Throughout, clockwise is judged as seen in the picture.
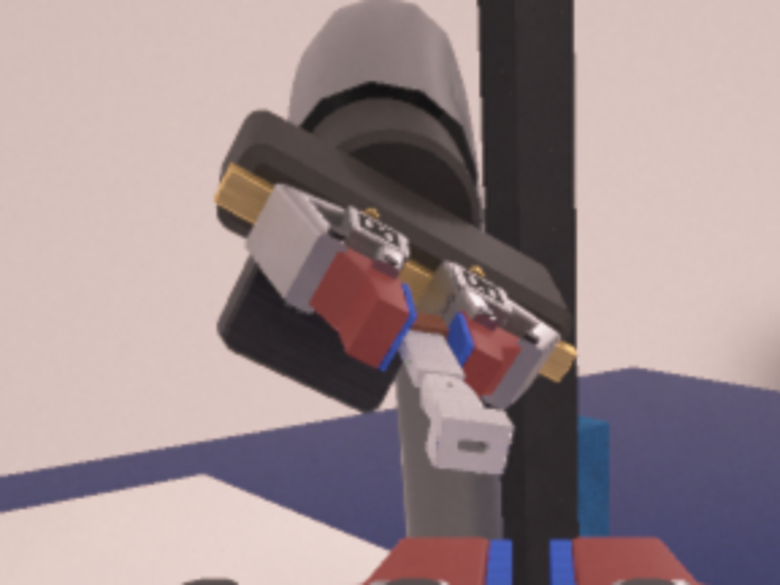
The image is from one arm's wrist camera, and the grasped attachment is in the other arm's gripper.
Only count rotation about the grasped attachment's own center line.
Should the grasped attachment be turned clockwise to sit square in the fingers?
yes

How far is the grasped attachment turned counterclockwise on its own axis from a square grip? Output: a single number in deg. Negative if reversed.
19

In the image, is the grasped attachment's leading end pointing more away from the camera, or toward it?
toward
